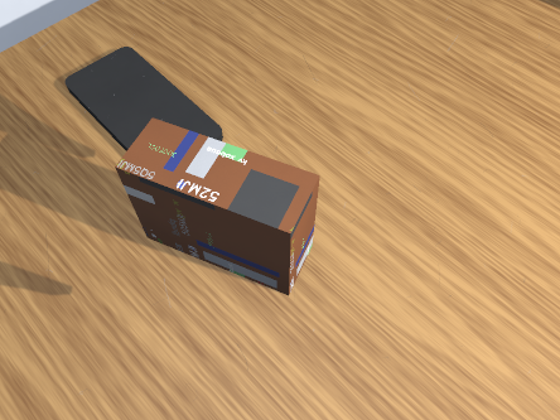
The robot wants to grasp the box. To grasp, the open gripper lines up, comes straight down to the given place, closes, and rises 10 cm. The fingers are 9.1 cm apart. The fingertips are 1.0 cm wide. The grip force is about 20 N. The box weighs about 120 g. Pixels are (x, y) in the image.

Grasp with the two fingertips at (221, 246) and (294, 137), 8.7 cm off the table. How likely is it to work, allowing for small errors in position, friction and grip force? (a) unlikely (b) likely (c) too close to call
c
